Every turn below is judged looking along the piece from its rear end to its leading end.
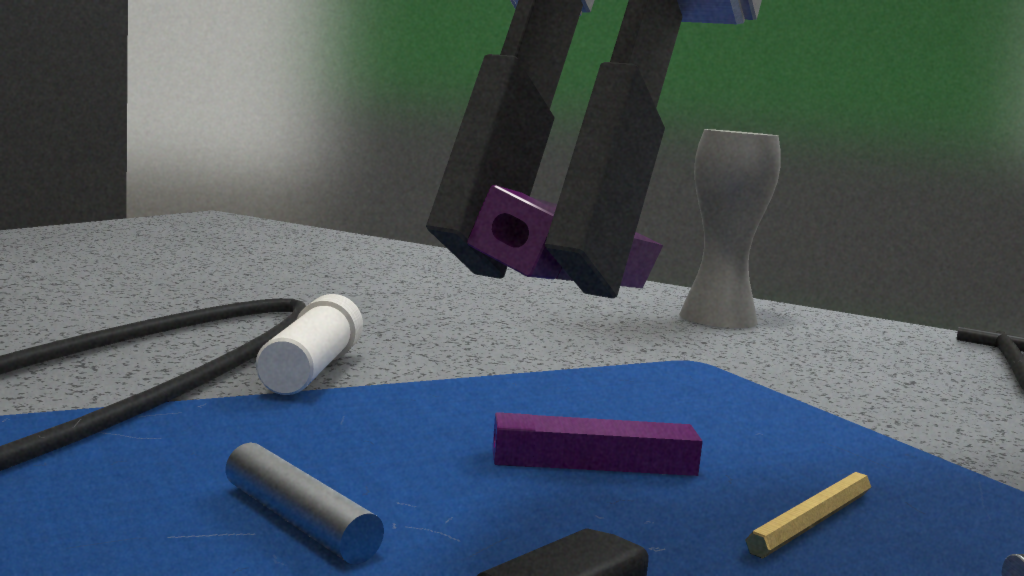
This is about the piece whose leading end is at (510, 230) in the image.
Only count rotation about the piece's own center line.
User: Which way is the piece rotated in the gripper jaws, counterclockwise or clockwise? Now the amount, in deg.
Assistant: Counterclockwise, 17 degrees
